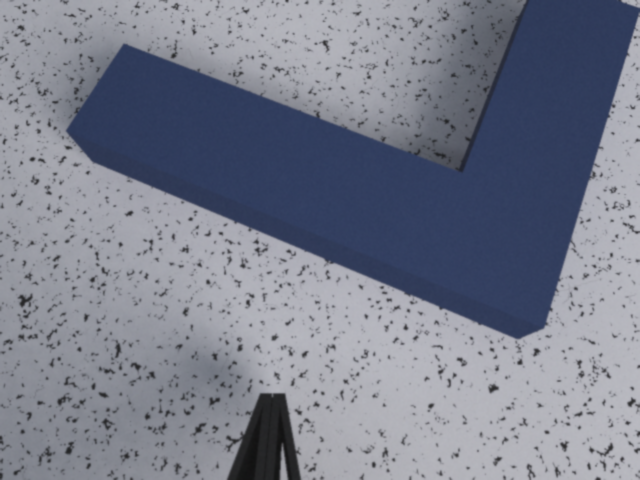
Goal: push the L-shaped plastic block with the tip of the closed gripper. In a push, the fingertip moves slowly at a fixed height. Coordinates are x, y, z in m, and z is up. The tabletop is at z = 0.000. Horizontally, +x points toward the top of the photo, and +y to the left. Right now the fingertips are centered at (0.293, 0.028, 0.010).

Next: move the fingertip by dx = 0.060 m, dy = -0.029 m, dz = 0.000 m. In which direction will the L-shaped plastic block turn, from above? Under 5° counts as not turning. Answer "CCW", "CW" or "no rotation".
no rotation

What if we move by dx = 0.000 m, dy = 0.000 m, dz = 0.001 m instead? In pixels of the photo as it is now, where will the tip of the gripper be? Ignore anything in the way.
(273, 411)

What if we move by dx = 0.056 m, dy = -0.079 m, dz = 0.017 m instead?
(615, 158)

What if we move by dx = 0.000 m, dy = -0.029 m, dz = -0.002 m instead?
(398, 411)

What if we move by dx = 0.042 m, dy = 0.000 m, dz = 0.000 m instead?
(278, 237)
